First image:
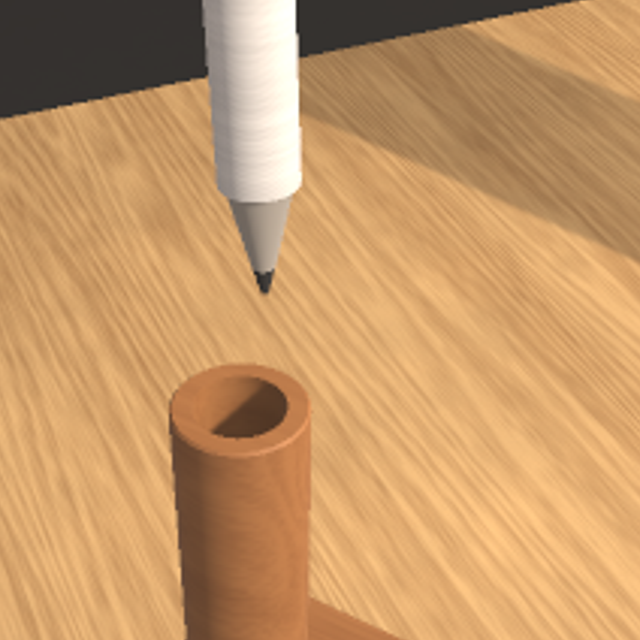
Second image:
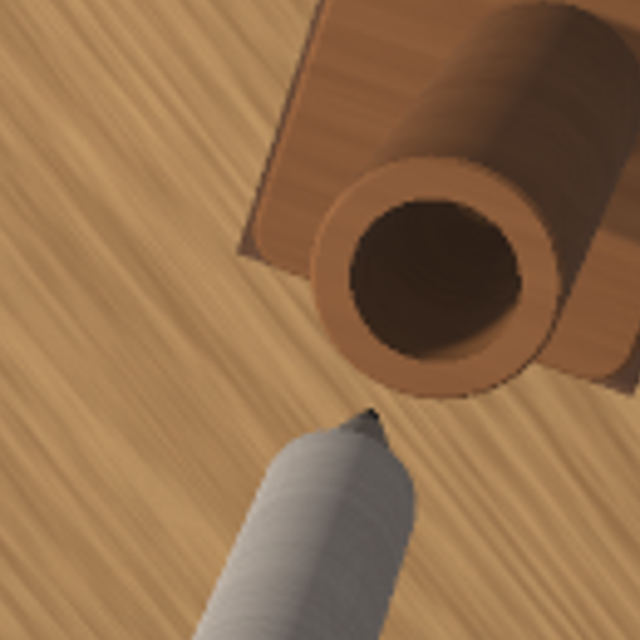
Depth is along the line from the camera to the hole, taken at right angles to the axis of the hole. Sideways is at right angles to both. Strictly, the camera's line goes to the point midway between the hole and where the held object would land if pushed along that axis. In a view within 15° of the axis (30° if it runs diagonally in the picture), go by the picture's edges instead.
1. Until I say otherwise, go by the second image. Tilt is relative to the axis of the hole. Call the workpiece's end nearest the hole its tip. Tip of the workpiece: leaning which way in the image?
Left
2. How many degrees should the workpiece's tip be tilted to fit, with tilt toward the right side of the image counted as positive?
4°
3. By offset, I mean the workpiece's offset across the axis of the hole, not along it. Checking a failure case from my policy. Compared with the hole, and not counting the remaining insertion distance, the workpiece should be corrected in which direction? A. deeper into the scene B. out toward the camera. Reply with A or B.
B
